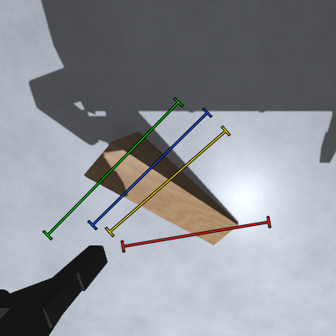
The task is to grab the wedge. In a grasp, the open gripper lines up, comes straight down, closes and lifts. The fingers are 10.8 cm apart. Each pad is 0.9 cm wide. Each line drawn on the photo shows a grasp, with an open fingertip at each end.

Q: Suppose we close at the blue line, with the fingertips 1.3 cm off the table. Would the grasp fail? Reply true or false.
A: false
